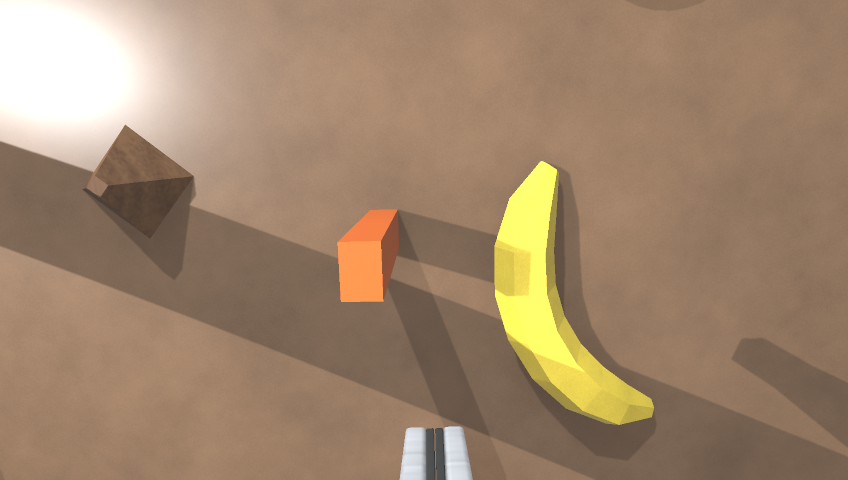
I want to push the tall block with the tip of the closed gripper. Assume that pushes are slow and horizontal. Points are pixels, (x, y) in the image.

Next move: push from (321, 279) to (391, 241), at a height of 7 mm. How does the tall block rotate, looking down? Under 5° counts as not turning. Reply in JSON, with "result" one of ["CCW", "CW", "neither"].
{"result": "CCW"}
